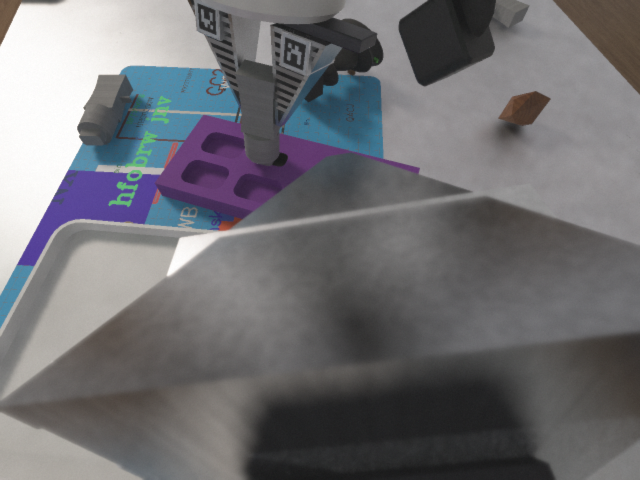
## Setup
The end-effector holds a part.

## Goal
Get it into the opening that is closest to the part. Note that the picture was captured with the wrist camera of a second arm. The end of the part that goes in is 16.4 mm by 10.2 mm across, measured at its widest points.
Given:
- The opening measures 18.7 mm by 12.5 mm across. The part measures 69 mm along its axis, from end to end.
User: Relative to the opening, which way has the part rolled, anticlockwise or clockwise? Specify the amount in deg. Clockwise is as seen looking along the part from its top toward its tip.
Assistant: anticlockwise, 4.3 deg
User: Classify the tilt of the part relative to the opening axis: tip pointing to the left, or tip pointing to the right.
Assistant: left
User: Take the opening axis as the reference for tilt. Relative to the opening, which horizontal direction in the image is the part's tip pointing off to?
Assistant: Left
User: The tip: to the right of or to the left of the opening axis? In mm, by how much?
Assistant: left, 8 mm
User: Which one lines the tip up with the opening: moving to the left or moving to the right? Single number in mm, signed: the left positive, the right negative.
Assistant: -8
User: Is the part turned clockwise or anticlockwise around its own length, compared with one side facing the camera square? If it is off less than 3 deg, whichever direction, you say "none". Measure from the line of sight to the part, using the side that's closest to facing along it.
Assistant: clockwise
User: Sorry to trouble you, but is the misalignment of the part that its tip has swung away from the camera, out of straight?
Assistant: No
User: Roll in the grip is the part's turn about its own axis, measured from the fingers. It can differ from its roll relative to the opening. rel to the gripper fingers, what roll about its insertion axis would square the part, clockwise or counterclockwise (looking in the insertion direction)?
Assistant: clockwise
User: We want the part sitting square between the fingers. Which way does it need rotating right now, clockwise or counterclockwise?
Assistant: It needs rotating clockwise, by 18.4°.
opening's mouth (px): (274, 158)
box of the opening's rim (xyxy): [260, 150, 287, 166]
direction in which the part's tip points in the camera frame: [-0.10, 0.54, 0.83]
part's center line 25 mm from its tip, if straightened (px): (257, 133)
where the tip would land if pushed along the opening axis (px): (263, 160)
